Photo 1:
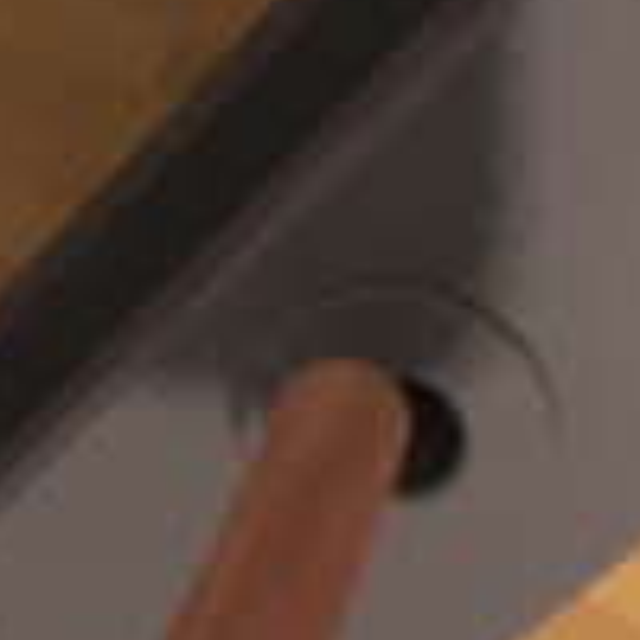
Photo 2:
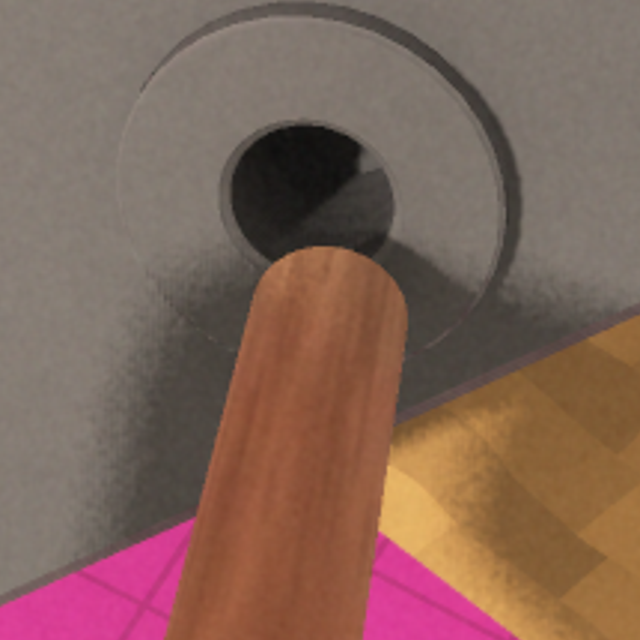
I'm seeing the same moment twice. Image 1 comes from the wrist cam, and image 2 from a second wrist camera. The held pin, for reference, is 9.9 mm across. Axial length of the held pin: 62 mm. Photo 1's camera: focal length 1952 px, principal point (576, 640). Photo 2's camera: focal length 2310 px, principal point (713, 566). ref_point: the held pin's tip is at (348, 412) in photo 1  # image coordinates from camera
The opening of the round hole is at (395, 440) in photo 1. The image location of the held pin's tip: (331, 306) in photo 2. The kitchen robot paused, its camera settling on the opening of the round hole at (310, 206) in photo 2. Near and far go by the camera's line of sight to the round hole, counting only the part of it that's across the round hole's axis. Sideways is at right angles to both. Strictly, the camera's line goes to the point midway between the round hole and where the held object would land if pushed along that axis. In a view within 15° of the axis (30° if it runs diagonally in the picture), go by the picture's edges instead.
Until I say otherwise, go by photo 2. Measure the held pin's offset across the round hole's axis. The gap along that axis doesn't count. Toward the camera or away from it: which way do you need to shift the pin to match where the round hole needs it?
Toward

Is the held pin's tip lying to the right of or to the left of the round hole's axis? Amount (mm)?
right, 3.2 mm

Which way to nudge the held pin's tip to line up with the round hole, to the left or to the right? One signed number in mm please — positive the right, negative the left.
-3.2

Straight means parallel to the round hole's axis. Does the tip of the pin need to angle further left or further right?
Further right

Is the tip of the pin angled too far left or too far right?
Too far left
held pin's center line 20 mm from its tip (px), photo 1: (292, 544)
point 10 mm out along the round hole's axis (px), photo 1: (379, 503)
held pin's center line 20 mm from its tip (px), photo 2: (297, 476)
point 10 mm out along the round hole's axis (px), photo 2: (286, 277)
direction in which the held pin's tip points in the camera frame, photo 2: [-0.04, -0.57, 0.82]
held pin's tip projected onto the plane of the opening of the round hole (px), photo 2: (340, 278)
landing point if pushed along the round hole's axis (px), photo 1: (355, 388)
